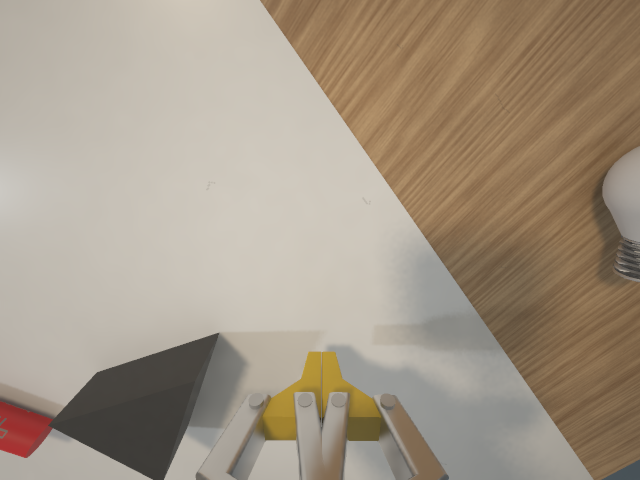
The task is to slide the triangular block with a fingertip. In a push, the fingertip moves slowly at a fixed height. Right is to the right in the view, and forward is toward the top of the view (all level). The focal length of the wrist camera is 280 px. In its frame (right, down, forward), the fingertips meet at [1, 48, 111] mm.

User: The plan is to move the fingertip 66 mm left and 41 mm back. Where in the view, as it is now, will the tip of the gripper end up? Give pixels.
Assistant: [174, 431]

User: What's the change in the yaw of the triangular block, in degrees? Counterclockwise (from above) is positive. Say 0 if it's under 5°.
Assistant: -14
